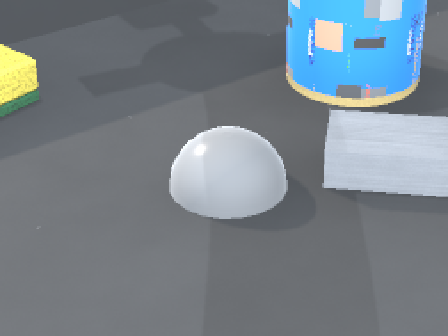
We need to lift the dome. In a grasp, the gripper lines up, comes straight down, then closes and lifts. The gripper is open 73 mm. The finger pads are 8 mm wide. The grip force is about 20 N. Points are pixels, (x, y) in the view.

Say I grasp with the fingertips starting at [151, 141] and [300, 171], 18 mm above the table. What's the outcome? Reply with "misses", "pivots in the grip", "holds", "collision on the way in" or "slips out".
slips out
